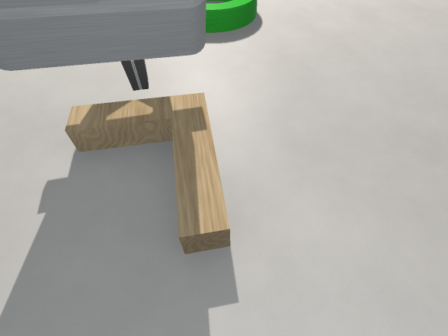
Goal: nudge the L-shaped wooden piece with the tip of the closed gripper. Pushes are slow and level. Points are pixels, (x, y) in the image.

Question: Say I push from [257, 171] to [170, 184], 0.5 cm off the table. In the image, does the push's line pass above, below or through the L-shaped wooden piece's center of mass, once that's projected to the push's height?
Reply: Below it

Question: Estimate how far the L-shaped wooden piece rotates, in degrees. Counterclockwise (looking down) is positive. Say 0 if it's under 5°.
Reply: -25
